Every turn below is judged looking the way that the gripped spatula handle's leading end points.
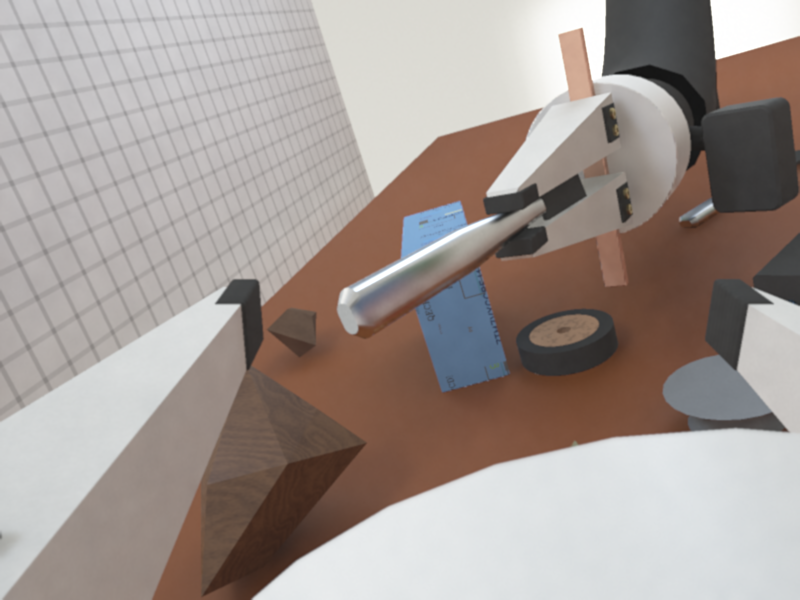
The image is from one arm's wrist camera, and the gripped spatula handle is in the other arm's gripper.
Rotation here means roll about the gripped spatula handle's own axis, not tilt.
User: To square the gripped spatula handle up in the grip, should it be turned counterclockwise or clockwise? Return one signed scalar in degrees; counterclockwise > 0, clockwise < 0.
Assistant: 12
